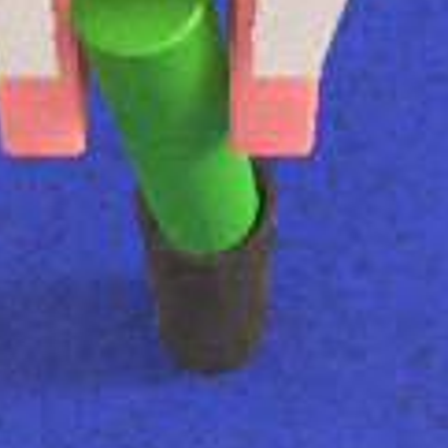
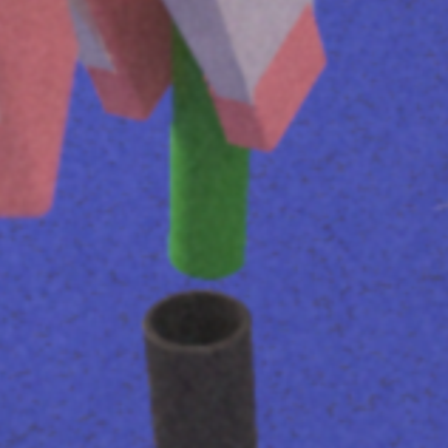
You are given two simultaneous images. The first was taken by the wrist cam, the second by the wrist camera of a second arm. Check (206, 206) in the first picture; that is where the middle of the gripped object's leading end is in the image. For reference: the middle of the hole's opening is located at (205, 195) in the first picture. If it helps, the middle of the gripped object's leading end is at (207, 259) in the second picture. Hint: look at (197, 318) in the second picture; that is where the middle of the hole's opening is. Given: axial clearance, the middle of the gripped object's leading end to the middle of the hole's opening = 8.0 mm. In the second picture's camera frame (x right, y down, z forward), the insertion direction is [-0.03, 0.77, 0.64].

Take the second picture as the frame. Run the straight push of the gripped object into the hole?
No. Swing the gripped object's rear end 4 deg left and 3 deg away from the camera, pivoting on its lower end. Shift the gripped object 2 mm left and 3 mm toward the camera. Then slide it straight in.
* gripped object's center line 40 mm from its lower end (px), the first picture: (153, 40)
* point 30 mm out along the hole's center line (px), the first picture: (200, 83)
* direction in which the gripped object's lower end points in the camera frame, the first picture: [0.12, 0.25, 0.96]
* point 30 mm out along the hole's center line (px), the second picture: (183, 141)
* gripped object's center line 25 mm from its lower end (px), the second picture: (211, 112)
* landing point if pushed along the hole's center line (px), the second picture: (210, 304)
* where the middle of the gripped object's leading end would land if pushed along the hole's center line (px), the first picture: (207, 230)
